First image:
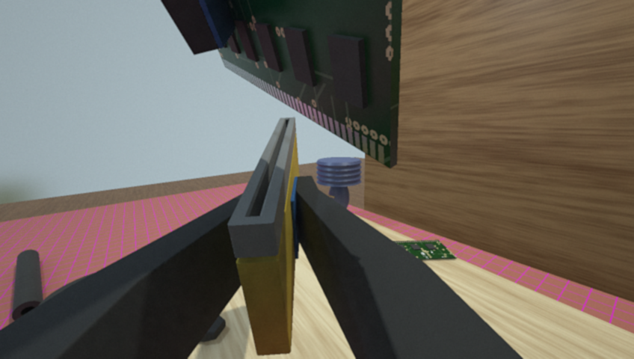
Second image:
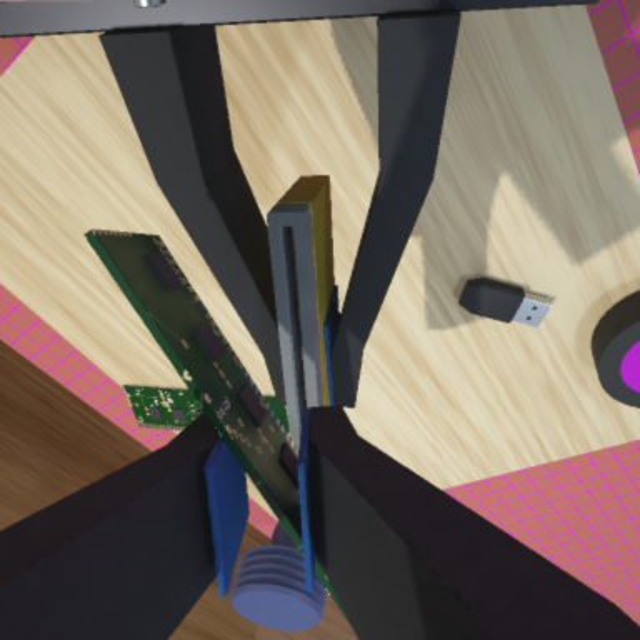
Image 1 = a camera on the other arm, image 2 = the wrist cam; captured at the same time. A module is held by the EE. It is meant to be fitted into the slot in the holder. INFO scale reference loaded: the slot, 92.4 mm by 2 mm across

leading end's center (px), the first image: (274, 95)
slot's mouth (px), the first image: (278, 143)
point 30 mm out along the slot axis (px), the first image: (268, 45)
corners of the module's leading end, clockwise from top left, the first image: (227, 68), (230, 67), (386, 159), (380, 163)
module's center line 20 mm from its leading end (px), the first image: (249, 16)
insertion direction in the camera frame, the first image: [0.04, 0.91, 0.41]
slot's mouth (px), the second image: (303, 414)
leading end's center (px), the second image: (280, 427)
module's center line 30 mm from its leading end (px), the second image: (266, 484)
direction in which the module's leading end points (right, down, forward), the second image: [-0.02, -0.26, 0.97]
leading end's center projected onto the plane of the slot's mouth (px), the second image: (295, 387)
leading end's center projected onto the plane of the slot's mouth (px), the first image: (280, 150)
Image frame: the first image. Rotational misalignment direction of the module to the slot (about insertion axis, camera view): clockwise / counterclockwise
counterclockwise
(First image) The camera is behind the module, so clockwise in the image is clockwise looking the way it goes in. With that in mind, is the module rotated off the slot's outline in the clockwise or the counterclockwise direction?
It's rotated off in the counterclockwise direction.
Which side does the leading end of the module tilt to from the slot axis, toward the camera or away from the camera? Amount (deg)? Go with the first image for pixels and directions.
away, 17°
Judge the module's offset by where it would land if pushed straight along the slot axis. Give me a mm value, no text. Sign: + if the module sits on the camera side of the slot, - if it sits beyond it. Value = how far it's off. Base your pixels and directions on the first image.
8.0
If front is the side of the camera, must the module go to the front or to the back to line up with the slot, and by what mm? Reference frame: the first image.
To the back, 8.0 mm.
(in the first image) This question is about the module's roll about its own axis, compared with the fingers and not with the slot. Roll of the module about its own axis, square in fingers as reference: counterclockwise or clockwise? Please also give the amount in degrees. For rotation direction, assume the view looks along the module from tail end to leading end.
counterclockwise, 28°
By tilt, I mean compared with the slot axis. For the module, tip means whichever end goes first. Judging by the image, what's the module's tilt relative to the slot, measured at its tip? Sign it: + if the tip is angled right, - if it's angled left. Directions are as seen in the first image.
12°
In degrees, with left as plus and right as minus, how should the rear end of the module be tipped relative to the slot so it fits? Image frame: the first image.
-12°
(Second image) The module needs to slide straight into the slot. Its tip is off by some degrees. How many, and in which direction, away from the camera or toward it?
20 degrees, away from the camera.
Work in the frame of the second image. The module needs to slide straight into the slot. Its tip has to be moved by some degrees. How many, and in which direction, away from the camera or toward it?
20 degrees, toward the camera.
